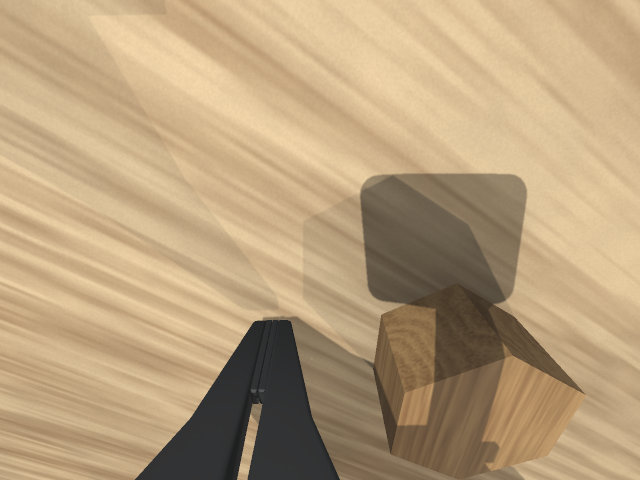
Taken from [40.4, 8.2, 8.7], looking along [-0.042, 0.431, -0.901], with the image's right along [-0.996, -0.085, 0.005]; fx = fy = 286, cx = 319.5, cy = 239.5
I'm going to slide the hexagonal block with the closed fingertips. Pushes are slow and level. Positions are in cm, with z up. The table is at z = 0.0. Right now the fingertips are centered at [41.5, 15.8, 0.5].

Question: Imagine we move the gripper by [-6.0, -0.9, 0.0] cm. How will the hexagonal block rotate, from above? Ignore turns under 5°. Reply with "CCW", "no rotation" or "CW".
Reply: CW
